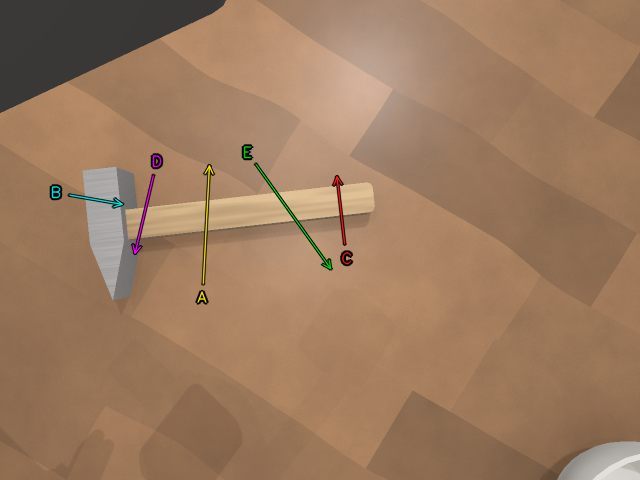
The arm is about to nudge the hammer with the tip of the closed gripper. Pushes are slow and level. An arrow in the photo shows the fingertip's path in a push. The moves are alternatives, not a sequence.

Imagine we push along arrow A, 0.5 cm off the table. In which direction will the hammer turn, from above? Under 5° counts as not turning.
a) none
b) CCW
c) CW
b

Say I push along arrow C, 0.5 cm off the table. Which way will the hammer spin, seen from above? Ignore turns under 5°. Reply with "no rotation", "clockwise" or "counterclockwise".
counterclockwise
